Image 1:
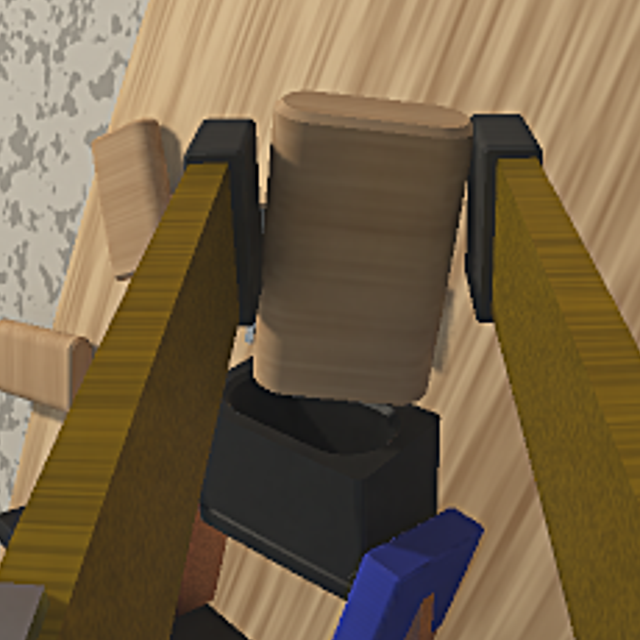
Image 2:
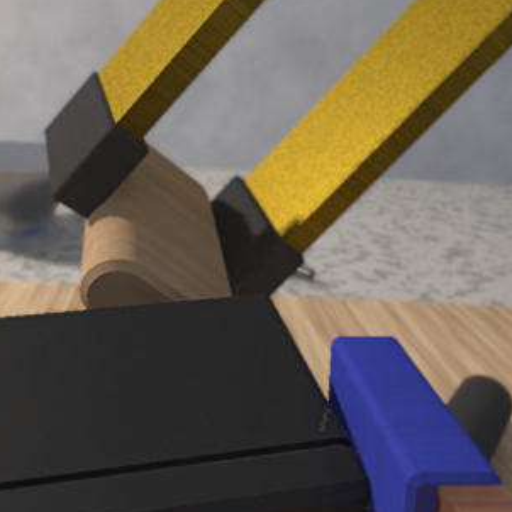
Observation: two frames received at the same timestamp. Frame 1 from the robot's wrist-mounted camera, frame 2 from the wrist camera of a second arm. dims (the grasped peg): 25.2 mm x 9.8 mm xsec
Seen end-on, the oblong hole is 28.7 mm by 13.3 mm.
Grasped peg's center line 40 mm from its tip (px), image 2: (152, 180)
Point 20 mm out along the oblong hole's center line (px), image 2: (100, 270)
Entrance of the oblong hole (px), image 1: (309, 407)
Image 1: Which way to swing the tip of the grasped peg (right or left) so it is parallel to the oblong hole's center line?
Right
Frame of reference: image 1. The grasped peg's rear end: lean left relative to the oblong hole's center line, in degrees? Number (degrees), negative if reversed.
-7
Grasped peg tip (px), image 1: (339, 384)
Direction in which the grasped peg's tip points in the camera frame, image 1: [-0.12, 0.88, 0.46]
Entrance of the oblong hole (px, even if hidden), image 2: (121, 373)
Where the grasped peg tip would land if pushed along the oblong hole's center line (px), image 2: (175, 365)
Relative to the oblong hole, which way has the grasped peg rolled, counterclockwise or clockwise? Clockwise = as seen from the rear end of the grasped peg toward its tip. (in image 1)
Counterclockwise
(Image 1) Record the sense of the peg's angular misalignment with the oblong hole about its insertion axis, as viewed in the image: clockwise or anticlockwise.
anticlockwise
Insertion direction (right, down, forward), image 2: [0.19, 0.42, -0.89]
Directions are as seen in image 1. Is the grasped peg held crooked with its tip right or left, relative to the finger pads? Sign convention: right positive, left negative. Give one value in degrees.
-8
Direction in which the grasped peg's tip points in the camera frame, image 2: [0.03, 0.40, -0.91]
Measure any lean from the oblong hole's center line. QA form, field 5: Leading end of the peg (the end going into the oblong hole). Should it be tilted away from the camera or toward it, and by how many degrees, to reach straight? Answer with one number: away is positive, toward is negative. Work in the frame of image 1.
-5°
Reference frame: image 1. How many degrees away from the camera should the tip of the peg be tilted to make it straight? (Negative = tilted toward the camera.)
-5°
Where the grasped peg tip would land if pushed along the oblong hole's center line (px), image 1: (341, 422)
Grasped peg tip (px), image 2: (163, 327)
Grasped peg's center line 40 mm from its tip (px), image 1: (374, 123)
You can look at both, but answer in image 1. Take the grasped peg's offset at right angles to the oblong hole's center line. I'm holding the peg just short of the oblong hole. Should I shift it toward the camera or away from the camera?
I should shift it away from the camera.
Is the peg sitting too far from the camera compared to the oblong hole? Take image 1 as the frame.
No
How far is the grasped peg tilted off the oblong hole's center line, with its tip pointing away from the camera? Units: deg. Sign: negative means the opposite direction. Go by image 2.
-3
